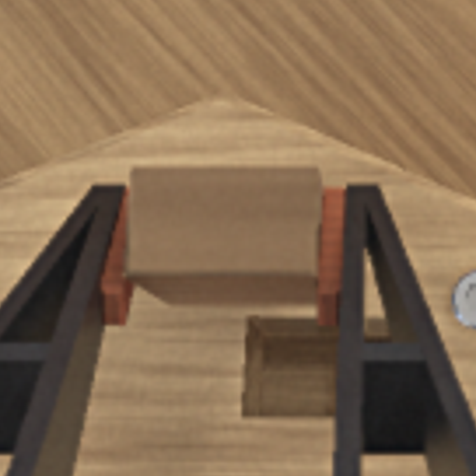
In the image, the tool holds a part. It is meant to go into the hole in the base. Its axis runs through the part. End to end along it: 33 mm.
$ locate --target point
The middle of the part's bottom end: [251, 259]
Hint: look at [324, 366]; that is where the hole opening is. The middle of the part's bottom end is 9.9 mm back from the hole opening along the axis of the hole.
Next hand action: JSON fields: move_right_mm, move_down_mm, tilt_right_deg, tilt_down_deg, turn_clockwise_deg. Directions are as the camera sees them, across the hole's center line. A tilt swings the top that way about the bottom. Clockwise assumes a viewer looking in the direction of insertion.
{"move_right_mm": 7.0, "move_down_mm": 9.2, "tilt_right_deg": -4, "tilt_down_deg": -5, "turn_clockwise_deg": 1}
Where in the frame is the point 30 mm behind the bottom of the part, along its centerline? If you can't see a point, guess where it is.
[225, 224]
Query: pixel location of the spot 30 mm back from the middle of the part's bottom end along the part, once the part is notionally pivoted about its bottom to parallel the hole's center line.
[205, 194]
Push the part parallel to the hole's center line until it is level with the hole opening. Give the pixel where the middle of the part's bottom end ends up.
[263, 276]
